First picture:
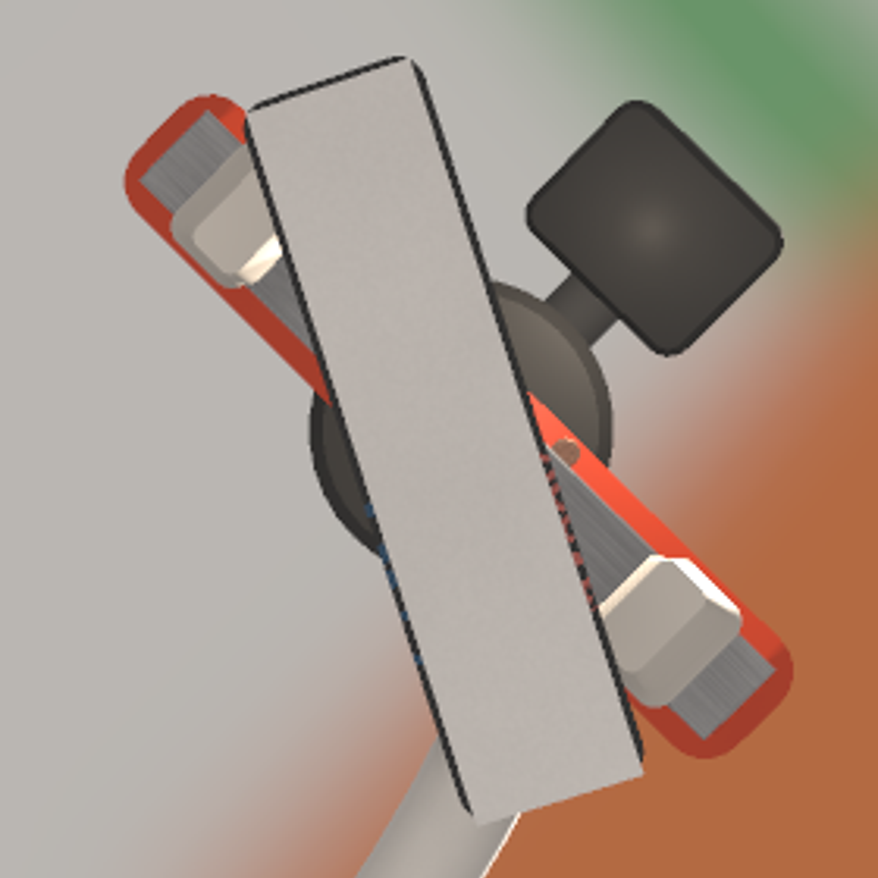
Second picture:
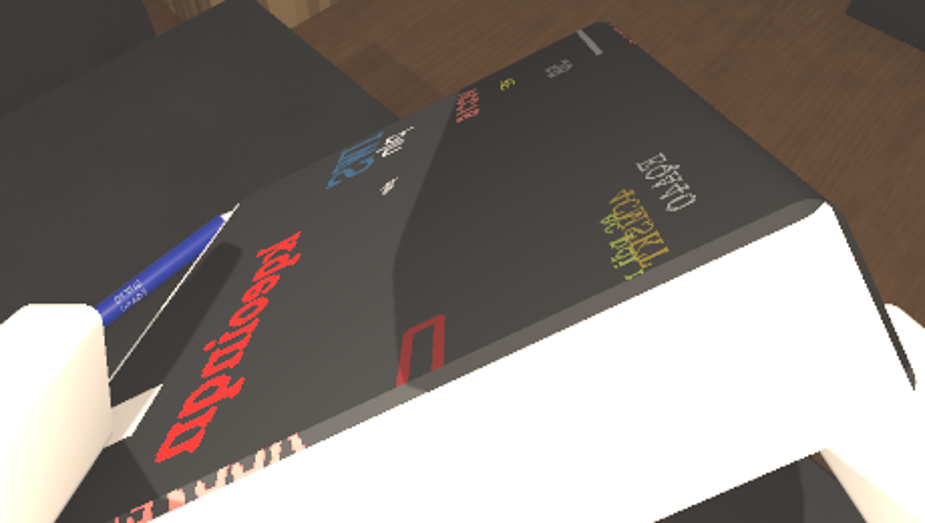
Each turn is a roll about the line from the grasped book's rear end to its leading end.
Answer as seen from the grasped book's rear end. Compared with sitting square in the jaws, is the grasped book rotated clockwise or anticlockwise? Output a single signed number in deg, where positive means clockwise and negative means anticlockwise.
-27
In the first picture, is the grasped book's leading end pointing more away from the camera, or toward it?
toward
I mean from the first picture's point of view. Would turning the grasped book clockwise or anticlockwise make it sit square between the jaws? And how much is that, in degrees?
anticlockwise, 27 degrees
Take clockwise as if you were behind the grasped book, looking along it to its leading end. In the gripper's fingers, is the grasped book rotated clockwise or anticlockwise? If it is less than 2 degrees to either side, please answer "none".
anticlockwise
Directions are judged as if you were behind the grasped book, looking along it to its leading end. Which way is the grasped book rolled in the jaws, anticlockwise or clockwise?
anticlockwise
